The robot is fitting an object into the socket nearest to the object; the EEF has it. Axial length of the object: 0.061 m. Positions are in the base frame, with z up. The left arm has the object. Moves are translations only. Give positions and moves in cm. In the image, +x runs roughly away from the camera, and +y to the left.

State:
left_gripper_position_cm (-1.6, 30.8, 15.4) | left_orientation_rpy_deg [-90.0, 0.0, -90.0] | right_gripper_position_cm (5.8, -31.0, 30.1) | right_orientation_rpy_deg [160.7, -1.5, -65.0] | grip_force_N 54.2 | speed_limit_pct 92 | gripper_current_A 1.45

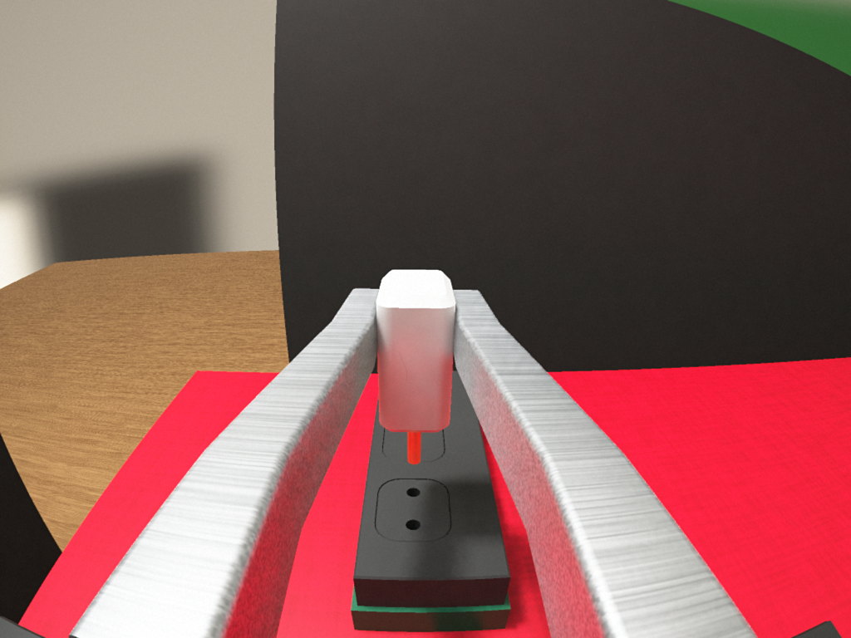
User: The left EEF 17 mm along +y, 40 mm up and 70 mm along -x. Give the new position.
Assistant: (-8.6, 32.5, 19.4)
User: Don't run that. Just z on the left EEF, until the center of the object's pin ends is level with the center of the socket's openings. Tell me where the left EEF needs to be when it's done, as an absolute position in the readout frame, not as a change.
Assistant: (-1.6, 30.8, 12.2)
